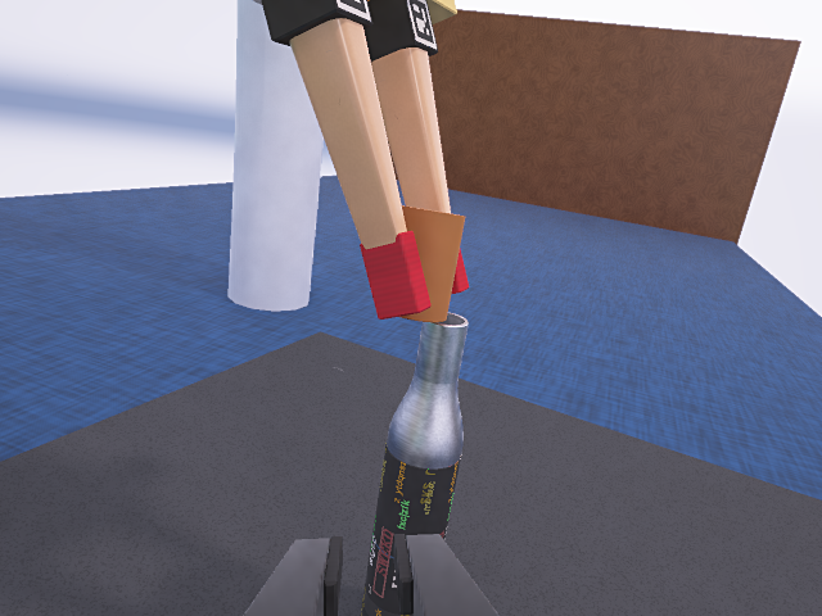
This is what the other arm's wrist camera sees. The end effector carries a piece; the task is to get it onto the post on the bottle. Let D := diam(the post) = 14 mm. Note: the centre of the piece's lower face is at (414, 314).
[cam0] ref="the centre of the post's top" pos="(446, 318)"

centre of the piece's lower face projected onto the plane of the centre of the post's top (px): (413, 319)
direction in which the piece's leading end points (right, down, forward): [-0.17, 0.97, 0.17]
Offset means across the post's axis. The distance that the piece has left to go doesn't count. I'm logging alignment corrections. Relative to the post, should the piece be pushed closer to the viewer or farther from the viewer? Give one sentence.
It should be pushed farther from the viewer.
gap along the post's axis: 0.0017 m
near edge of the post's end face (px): (445, 325)
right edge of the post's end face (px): (468, 322)
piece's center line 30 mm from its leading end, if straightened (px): (430, 213)
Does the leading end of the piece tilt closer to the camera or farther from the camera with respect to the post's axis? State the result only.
closer
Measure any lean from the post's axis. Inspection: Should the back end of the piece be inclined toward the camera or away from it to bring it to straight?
The back end should be inclined 7° toward the camera.
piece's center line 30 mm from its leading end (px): (432, 213)
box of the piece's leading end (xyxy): [382, 306, 446, 322]
